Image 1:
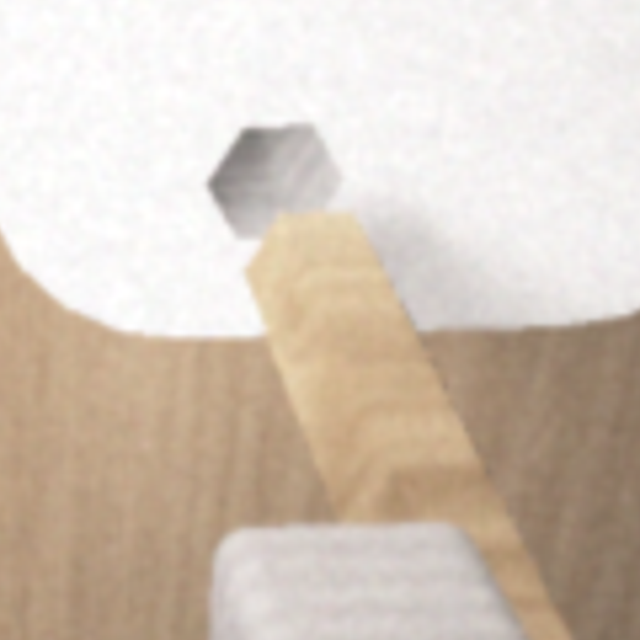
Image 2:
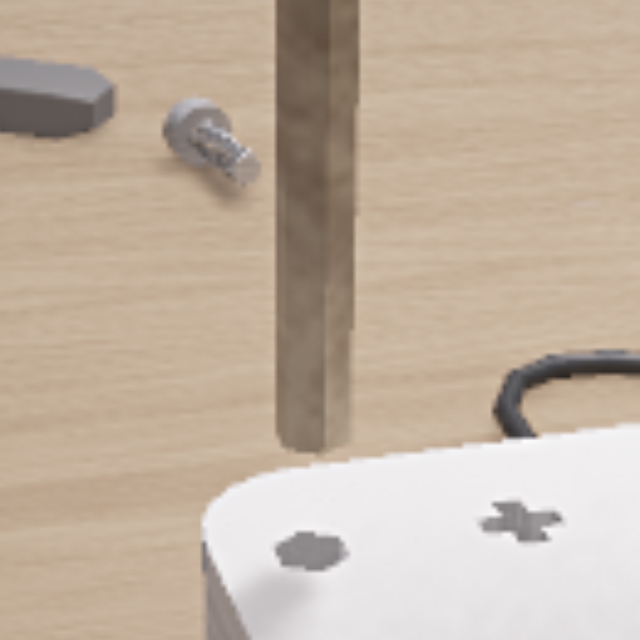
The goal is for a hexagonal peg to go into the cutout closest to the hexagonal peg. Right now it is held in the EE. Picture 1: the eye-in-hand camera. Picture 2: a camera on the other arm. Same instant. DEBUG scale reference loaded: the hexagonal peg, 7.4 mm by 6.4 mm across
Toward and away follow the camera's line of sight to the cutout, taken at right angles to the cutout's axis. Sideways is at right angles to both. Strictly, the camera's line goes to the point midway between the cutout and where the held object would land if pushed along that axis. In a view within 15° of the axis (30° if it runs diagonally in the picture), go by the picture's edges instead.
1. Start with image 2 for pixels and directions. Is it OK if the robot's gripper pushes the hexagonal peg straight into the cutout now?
Yes. It's lined up and straight, so guide it straight in.
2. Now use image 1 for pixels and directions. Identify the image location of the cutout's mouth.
(274, 182)
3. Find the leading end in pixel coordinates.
(312, 268)
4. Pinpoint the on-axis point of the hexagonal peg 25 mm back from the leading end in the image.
(411, 488)
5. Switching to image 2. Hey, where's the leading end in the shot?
(312, 437)
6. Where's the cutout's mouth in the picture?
(311, 551)
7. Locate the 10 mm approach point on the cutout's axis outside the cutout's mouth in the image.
(312, 461)
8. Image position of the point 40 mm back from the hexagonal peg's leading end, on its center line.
(318, 27)
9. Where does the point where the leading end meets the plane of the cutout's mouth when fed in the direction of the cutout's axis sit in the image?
(311, 550)
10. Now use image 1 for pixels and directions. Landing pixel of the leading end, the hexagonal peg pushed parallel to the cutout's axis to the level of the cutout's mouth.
(273, 182)
